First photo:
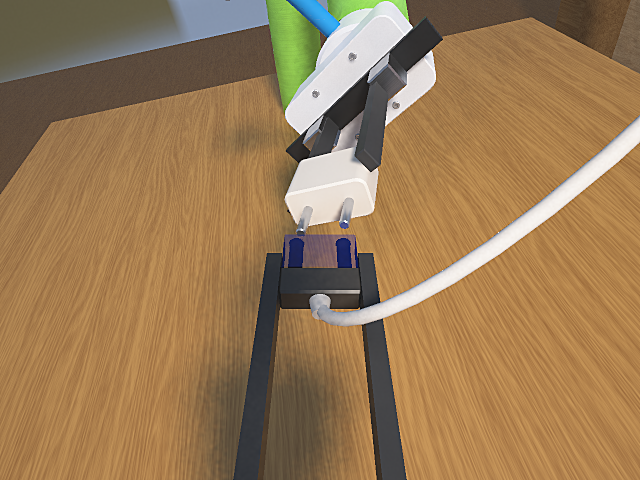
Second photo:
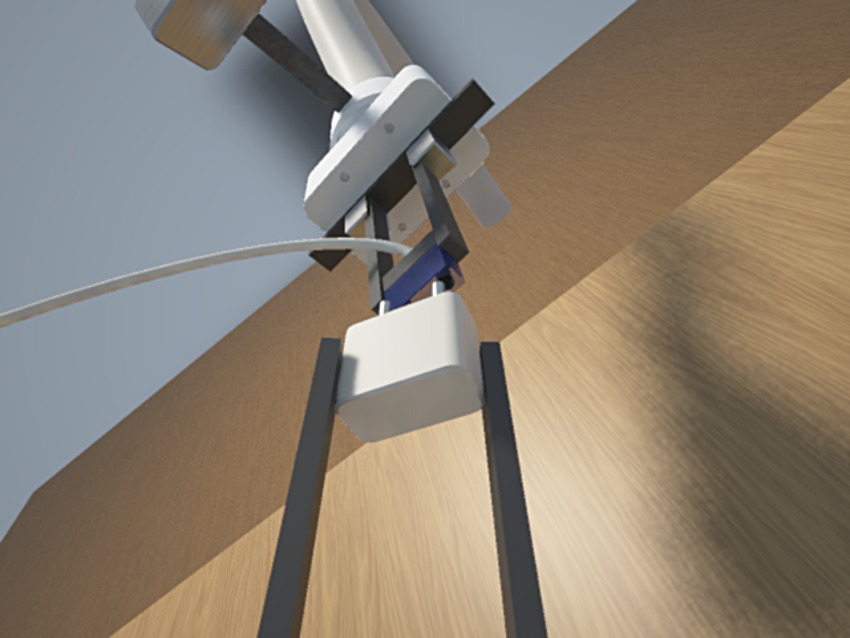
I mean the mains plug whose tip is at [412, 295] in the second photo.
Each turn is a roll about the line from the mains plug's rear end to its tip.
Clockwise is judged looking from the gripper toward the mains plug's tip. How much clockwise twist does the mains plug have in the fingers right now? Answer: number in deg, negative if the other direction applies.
-26
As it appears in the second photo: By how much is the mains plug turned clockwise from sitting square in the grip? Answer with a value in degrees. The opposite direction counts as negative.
-26
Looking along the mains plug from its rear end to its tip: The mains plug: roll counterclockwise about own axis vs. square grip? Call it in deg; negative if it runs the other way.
26
